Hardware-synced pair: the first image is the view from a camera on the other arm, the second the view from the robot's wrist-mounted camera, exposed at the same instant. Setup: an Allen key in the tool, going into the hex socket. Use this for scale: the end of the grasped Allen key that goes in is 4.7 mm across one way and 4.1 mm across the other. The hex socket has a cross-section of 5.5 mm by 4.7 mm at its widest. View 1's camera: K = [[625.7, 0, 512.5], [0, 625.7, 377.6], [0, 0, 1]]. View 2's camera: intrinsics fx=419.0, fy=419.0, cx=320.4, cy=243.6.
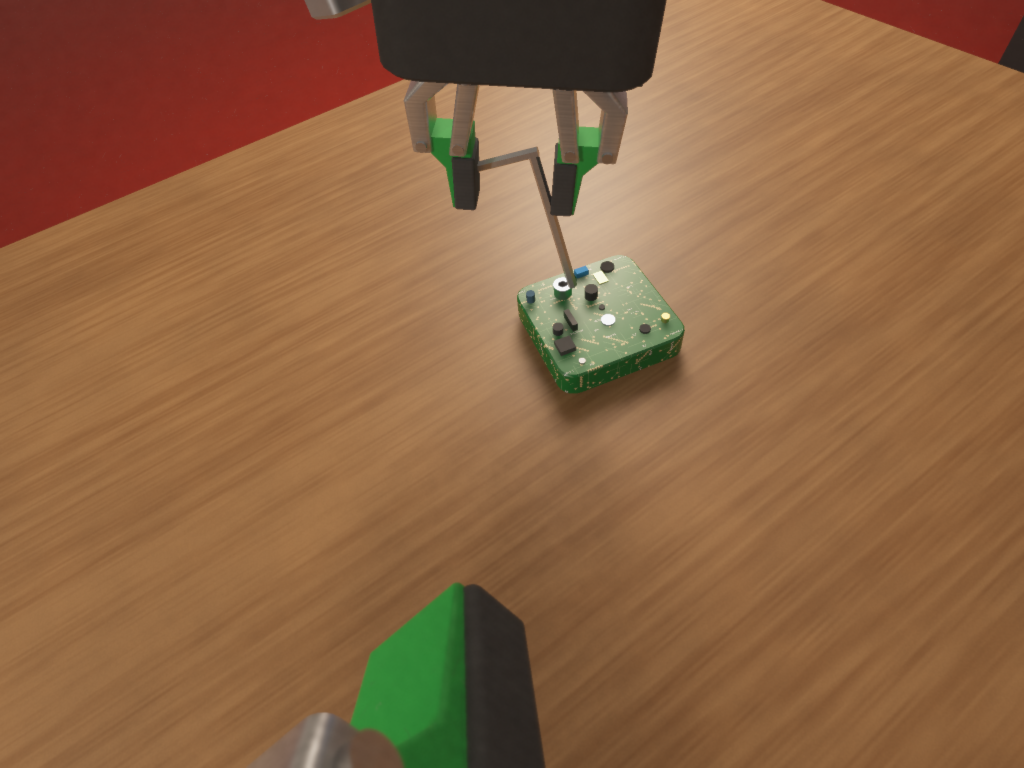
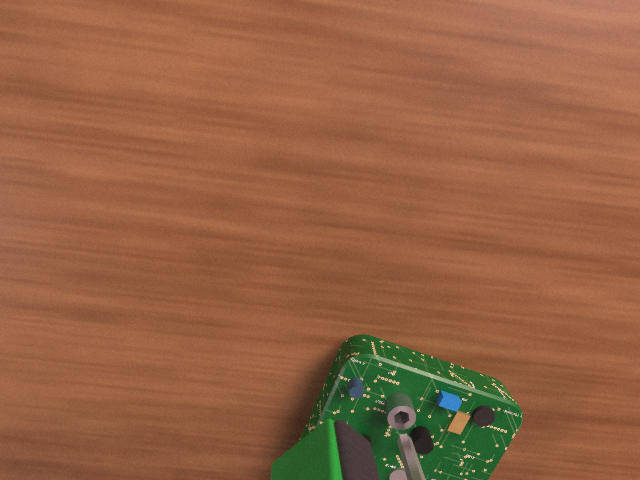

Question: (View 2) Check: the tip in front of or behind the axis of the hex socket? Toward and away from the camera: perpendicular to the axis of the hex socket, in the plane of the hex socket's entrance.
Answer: Behind
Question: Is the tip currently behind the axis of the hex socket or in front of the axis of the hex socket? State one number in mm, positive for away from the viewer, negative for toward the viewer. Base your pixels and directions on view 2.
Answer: 6
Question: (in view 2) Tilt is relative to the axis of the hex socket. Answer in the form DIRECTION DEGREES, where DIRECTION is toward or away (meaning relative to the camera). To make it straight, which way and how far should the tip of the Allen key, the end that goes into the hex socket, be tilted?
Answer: toward 15.8
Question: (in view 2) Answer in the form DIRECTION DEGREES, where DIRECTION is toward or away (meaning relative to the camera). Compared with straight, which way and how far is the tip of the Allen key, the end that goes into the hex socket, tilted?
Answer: away 15.8
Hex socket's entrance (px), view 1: (562, 284)
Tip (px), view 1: (572, 286)
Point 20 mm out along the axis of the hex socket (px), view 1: (561, 254)
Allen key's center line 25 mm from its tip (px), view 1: (560, 244)
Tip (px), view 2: (404, 439)
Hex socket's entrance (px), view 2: (401, 418)
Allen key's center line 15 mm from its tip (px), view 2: (411, 465)
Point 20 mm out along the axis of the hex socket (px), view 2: (415, 466)
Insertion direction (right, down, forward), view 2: [-0.01, -0.28, 0.96]
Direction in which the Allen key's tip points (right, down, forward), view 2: [0.05, -0.02, 1.00]
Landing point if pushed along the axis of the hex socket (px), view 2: (402, 434)
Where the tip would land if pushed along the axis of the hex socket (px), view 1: (572, 289)
